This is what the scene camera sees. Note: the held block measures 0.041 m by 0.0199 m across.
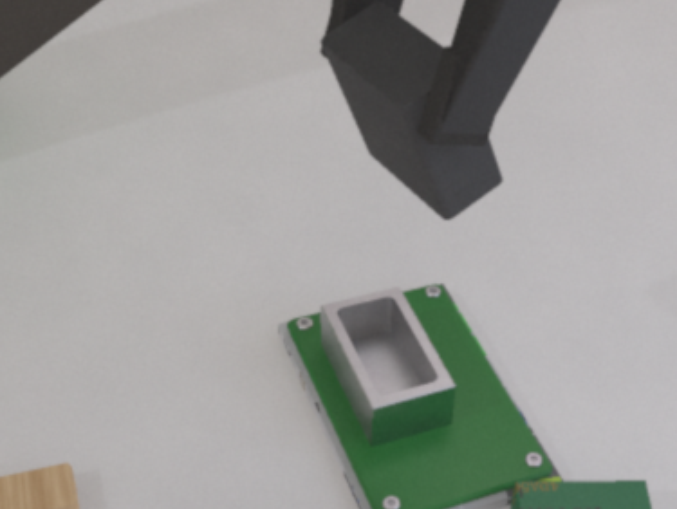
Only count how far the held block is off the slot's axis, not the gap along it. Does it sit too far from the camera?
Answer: No.
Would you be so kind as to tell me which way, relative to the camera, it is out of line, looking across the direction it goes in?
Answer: Toward the camera
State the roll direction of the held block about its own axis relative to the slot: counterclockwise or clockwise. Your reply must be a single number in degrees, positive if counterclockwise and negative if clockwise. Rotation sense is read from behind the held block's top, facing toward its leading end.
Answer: 11.4
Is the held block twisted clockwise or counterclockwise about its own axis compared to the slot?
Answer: counterclockwise
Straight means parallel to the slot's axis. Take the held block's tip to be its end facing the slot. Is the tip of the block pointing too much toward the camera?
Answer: No
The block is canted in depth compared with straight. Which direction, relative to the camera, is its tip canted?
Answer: Away from the camera
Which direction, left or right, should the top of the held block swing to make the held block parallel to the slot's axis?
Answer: right
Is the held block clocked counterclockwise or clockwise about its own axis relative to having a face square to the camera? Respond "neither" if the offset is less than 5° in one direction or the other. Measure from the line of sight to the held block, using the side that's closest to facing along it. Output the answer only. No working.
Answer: counterclockwise
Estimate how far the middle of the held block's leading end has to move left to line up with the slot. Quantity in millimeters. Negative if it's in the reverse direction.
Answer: 11.5
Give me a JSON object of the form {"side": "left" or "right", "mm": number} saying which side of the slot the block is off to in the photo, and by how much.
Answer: {"side": "right", "mm": 11.5}
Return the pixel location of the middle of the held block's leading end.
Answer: x=434, y=166
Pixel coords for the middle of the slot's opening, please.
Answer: x=386, y=344
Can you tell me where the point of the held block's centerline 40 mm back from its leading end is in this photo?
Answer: x=390, y=53
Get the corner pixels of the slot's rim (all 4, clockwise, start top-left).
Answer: x=334, y=309, x=392, y=295, x=440, y=380, x=379, y=397
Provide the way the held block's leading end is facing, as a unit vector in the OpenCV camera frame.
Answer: [0.25, 0.61, 0.75]
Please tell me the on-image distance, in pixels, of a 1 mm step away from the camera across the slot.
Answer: 2.2
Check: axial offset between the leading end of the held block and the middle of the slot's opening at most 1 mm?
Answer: no
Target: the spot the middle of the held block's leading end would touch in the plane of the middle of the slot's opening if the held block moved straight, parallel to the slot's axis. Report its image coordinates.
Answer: x=420, y=375
